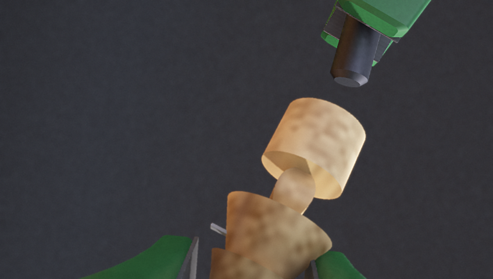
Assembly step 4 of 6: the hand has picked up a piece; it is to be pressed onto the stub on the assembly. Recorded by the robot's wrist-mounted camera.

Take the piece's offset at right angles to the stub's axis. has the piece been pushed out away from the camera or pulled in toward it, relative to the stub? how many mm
pulled in toward the camera, 12.4 mm
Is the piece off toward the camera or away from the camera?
toward the camera
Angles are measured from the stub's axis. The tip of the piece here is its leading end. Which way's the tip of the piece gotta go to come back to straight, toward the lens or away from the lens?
Toward
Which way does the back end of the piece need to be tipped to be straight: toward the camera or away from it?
The back end needs to be tipped away from the camera.
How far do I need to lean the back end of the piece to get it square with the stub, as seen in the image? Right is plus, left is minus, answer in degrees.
8°
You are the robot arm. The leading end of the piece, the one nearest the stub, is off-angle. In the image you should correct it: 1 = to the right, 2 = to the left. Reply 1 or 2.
2
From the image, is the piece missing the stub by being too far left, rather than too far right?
Yes
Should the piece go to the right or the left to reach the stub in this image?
The right
